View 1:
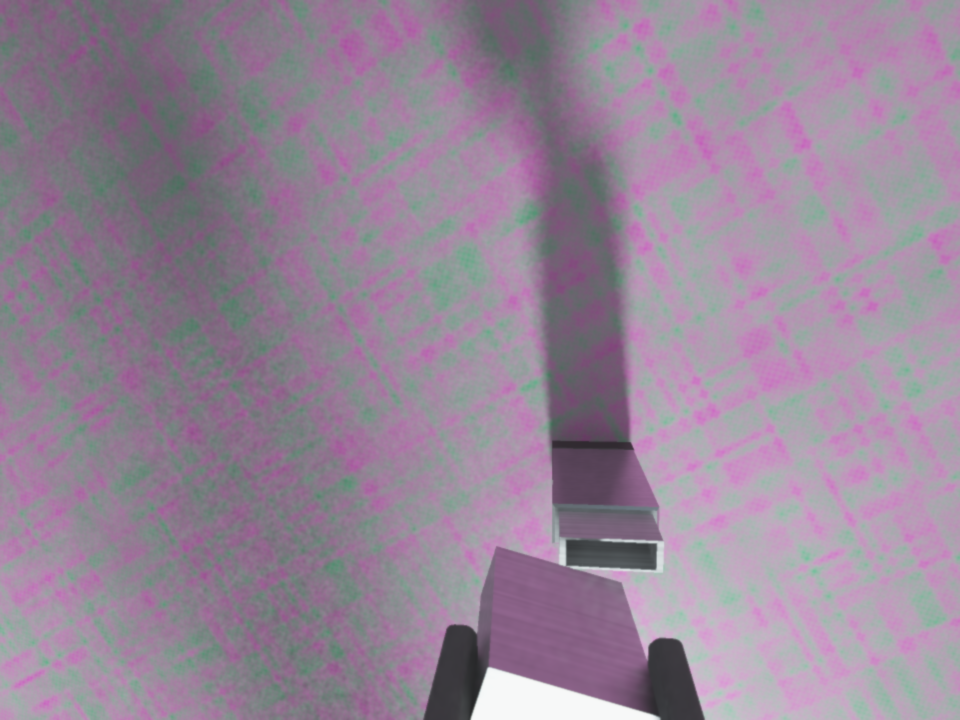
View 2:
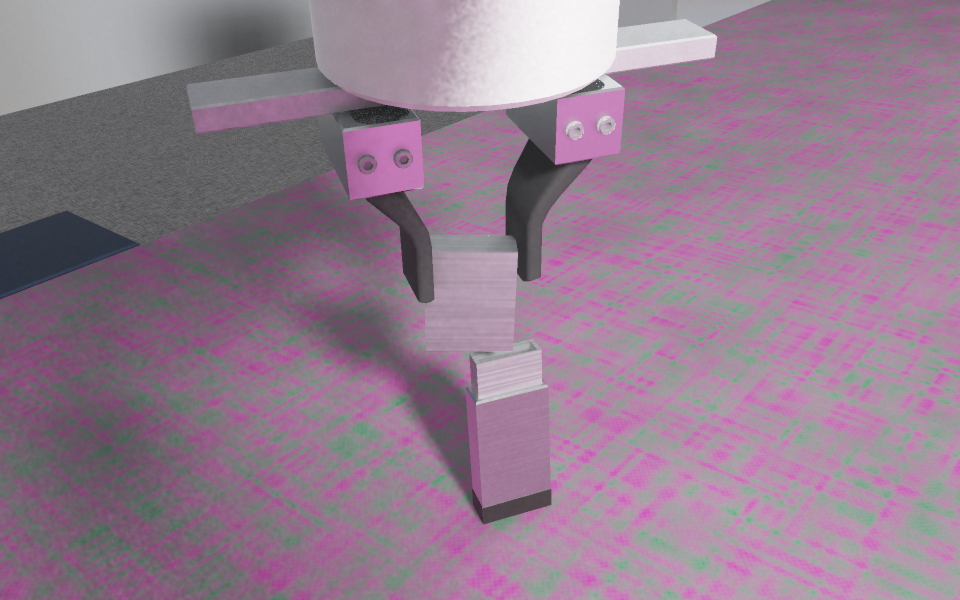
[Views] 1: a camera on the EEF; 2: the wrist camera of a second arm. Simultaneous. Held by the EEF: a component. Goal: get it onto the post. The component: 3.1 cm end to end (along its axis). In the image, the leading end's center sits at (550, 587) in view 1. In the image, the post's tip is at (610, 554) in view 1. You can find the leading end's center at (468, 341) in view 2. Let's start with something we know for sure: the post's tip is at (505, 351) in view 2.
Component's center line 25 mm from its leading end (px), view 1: (561, 693)
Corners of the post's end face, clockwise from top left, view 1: (559, 537), (663, 541), (662, 572), (559, 567)
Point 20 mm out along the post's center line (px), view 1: (623, 617)
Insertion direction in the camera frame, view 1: [0.13, -0.16, 0.98]
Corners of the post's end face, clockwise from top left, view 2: (469, 353), (532, 338), (541, 349), (476, 364)
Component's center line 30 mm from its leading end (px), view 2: (470, 245)
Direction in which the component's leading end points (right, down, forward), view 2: [-0.03, 0.87, 0.49]
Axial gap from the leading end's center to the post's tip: 8 mm
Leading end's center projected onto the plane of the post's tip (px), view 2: (470, 365)
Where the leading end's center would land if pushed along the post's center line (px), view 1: (550, 565)
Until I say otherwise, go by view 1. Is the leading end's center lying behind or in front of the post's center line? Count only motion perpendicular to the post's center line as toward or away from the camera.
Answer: Behind
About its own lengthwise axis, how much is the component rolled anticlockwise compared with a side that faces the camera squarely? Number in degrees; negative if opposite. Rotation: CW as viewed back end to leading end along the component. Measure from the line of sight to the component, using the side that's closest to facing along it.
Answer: -23
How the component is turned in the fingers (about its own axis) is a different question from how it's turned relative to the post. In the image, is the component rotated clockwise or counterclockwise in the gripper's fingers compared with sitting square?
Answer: clockwise
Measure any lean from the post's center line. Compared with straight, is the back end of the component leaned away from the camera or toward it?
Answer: Away from the camera
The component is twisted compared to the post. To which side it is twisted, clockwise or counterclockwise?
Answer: Clockwise
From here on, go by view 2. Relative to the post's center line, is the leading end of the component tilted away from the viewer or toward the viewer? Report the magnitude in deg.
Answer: Away, 1 degree
